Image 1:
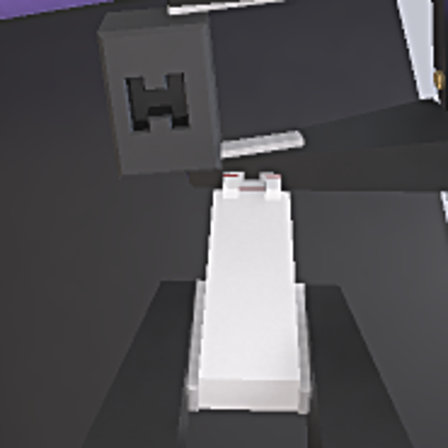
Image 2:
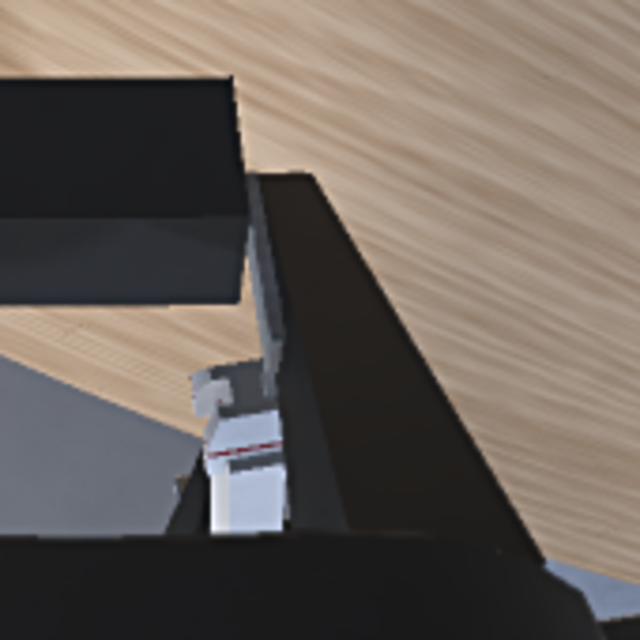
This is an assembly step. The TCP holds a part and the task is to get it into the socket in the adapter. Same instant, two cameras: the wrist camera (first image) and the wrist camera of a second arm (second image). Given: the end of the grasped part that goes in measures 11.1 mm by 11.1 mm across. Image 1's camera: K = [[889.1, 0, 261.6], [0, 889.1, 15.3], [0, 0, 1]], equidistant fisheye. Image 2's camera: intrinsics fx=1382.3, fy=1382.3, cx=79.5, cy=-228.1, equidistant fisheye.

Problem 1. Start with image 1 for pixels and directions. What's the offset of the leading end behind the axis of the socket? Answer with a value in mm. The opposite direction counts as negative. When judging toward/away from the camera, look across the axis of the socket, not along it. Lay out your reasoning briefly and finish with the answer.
Image 1: leading end at x=251, y=188, socket at x=156, y=104
Image 2: leading end at x=246, y=387, socket at x=91, y=234
Let g be the gap along the axis, d the offset away from image 1's camera, and s the offset to the right in image 1
s ≈ 20.1 mm
In image 1 it looks 13.2 mm out along the axis: 0.37 g + 0.92 d - 0.14 s = 13.2
In image 2 it looks 17.8 mm out along the axis: 0.66 g - 0.12 d + 0.74 s = 17.8
Solving: g = 7.1 mm, d = 14.6 mm
Answer: 14.6
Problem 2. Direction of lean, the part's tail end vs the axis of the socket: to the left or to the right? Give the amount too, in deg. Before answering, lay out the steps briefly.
Leading end at x=251, y=188
50 mm back along its center line: x=249, y=353
If it were straight, that would be at x=261, y=332
The difference has a component of 10.4 px to the left
At about 6.48 px/mm, that's 10.4 / 6.48 = 1.6 mm
Its tail end leans asin(1.6 / 50) = 2° that way, so its leading end points to the right
Answer: left, 2°
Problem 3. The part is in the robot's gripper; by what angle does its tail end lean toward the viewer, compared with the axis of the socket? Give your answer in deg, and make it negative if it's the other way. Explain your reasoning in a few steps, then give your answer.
If it were straight, the part would be seen about 27° from end-on
It's seen about 32° from end-on
Its tail end leans 32 - 27 = 5° away from the viewer, so its leading end points toward the viewer
Answer: -5
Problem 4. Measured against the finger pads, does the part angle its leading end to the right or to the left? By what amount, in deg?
0°
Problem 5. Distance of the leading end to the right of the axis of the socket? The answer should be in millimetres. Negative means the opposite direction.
20.1
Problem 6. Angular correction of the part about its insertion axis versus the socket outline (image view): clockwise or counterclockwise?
counterclockwise
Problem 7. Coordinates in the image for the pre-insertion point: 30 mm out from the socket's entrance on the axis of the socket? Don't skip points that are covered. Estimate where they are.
x=144, y=167
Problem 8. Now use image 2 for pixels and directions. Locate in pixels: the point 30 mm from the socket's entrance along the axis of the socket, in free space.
x=90, y=380
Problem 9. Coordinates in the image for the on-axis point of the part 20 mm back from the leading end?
x=245, y=470
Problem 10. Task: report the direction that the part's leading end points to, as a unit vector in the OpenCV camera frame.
[-0.08, -0.84, -0.53]
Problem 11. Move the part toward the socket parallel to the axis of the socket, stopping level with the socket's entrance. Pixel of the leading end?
x=252, y=351
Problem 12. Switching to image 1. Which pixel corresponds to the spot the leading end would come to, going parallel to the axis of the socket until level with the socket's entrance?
x=250, y=173
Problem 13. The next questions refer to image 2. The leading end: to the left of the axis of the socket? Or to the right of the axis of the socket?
right
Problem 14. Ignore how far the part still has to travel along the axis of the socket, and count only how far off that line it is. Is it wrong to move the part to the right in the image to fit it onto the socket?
Yes
